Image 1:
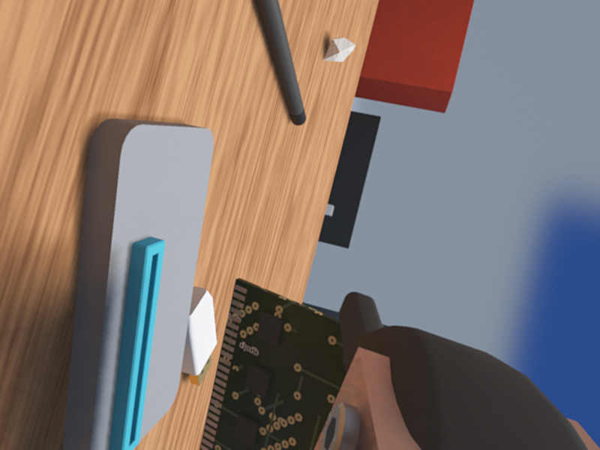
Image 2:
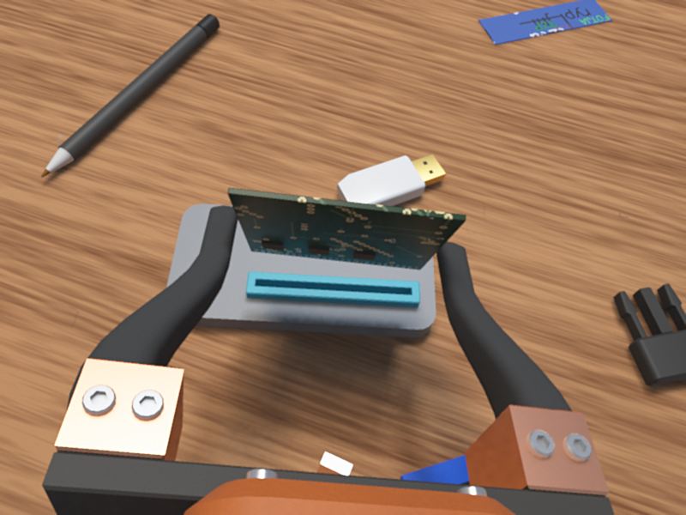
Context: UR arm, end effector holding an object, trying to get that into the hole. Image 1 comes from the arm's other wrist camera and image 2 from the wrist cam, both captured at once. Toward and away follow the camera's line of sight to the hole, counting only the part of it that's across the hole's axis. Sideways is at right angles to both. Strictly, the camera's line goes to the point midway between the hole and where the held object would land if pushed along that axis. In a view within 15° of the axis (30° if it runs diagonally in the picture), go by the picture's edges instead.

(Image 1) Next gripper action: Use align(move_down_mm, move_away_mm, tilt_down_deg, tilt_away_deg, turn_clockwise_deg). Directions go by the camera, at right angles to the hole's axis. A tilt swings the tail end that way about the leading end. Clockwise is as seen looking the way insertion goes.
align(-0.2, 0.2, -9, 12, -3)
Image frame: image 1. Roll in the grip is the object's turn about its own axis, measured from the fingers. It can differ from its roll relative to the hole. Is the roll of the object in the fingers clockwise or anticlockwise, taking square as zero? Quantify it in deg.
0°
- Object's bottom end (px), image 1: [216, 377]
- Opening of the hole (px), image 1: [143, 353]
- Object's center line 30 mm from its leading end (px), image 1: [314, 432]
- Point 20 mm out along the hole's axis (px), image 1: [210, 375]
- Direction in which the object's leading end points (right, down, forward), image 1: [-0.85, -0.28, 0.44]
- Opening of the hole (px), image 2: [334, 286]
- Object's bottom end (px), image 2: [336, 258]
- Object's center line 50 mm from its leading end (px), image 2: [347, 209]
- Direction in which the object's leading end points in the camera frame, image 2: [-0.07, 0.24, 0.97]
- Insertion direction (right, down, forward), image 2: [-0.06, 0.49, 0.87]
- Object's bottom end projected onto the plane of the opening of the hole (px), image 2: [333, 287]
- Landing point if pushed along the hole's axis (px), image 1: [142, 354]
